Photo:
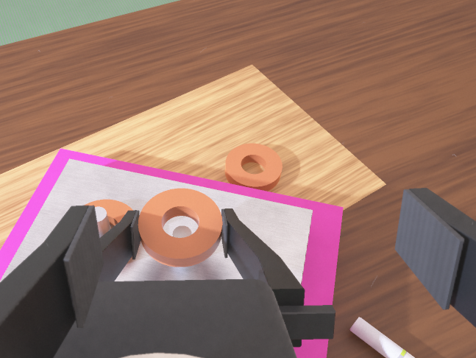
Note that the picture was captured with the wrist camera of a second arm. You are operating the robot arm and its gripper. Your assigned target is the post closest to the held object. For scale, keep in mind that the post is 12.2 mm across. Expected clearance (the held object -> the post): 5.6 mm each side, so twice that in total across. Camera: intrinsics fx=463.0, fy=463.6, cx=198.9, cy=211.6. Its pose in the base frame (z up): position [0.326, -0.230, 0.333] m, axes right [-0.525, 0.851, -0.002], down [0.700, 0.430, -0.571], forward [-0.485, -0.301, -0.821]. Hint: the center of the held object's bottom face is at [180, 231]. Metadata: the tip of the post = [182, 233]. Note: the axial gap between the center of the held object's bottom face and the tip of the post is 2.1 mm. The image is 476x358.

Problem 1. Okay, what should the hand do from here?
It's lined up and straight, so slide it straight on.
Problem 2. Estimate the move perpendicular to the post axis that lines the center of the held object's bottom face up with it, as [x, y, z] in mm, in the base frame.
[0.0, 0.9, 0.0]
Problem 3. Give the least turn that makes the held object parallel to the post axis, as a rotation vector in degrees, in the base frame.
[0, 0, 0]
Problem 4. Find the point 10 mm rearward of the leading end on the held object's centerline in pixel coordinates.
[180, 222]
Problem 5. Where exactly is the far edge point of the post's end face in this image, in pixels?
[181, 225]
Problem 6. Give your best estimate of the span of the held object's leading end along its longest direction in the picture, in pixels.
82
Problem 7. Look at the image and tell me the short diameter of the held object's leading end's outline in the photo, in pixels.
69
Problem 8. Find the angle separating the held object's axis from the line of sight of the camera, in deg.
33
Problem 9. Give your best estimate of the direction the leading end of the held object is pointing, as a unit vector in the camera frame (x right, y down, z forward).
[0.00, 0.57, 0.82]
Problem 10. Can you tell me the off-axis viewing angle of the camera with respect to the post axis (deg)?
32
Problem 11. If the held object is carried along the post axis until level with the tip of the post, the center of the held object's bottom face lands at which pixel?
[181, 232]
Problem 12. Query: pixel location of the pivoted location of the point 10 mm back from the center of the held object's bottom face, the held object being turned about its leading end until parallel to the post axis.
[180, 222]
